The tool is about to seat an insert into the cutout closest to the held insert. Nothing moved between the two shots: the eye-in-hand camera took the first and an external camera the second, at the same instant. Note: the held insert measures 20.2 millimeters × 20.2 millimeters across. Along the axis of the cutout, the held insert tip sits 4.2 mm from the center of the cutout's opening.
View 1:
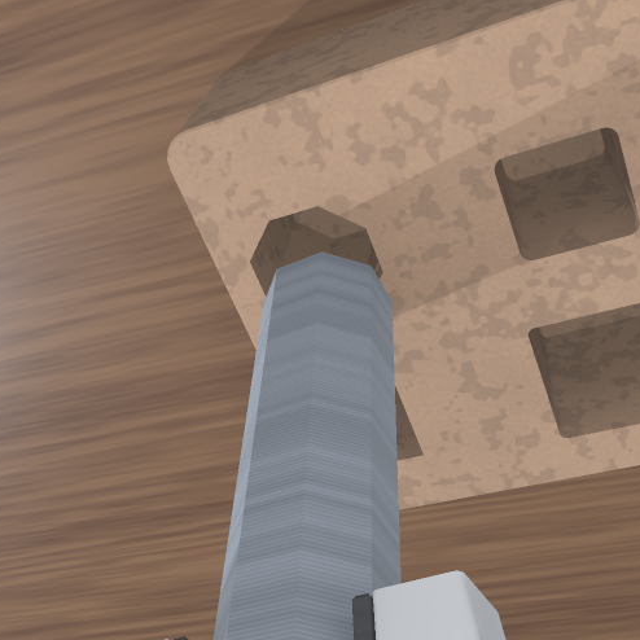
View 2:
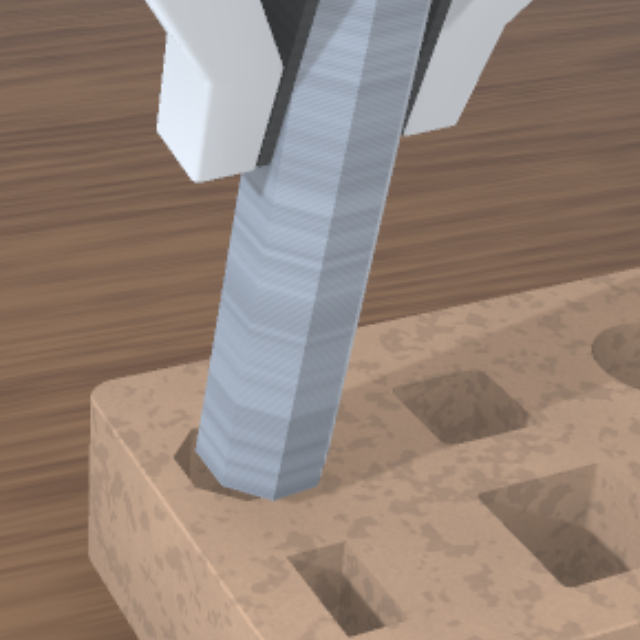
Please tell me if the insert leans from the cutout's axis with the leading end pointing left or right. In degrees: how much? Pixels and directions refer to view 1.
6° left
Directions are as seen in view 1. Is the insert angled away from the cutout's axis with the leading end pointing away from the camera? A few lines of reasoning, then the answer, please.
Leading end at [327, 301]
50 mm back along its center line: [311, 563]
If it were straight, that would be at [281, 518]
The difference has a component of 41.1 px away from the camera
At about 5.91 px/mm, that's 41.1 / 5.91 = 7.0 mm
Its rear end leans asin(7.0 / 50) = 8° that way, so its leading end points toward the camera
Answer: no
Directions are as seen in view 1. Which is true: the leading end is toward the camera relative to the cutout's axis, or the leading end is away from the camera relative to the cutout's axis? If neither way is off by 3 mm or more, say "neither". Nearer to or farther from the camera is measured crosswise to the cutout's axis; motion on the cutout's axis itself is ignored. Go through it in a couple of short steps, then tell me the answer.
View 1: leading end at [327, 301], cutout at [315, 267]
View 2: leading end at [261, 452], cutout at [243, 458]
Let g be the gap along the axis, d the offset away from view 1's camera, and s the offset to the right in view 1
s ≈ 3.2 mm
In view 1 it looks 5.3 mm out along the axis: 0.5 g + 0.87 d - 0.02 s = 5.3
In view 2 it looks 1.1 mm out along the axis: 0.81 g - 0.58 d - 0.04 s = 1.1
Solving: g = 4.2 mm, d = 3.8 mm
Answer: away
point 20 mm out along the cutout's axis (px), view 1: [299, 330]
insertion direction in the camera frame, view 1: [0.14, -0.47, 0.87]
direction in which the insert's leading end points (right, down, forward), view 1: [0.07, -0.60, 0.80]
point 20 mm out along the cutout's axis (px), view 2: [249, 354]
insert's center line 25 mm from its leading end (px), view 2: [285, 334]
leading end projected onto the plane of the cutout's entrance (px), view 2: [260, 473]
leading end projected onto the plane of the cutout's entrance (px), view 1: [329, 289]
